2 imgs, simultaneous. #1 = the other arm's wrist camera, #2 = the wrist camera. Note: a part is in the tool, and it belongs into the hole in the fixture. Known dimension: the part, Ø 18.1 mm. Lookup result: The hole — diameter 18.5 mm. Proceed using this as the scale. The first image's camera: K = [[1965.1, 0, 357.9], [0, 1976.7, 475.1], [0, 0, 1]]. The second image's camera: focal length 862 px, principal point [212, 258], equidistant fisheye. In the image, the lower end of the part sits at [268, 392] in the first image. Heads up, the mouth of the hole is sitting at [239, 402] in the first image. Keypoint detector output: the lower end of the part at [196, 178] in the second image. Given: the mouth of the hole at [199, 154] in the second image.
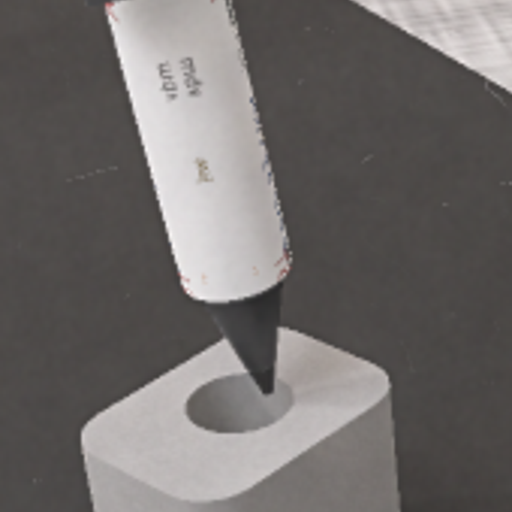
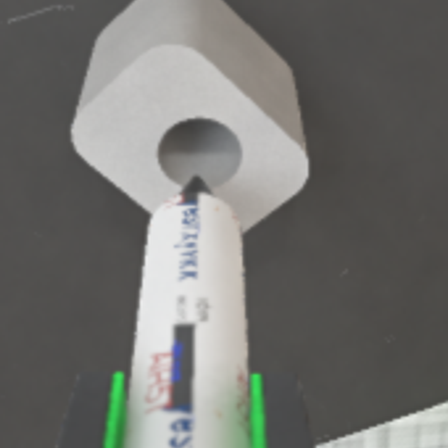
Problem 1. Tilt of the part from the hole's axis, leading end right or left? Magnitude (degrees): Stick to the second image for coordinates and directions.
0°
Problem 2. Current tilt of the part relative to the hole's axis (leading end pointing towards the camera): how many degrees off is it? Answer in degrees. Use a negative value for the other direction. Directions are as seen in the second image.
-6
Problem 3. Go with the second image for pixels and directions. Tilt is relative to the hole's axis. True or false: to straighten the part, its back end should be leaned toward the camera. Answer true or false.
false
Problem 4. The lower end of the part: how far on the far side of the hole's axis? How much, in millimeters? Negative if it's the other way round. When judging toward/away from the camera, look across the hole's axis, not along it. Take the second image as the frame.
5.0
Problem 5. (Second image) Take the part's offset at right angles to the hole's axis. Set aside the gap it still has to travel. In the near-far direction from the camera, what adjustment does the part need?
Move it nearer the camera.
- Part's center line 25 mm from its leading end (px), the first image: [234, 262]
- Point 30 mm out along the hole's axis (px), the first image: [218, 244]
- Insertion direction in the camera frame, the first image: [0.08, 0.82, 0.57]
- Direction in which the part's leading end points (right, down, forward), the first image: [0.19, 0.80, 0.57]
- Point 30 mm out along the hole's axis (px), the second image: [197, 238]
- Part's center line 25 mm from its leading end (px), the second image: [194, 237]
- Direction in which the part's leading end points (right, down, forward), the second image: [0.00, -0.54, 0.84]
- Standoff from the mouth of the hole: 1.9 mm
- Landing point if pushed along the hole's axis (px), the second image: [196, 173]
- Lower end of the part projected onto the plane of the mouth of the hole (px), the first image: [269, 401]
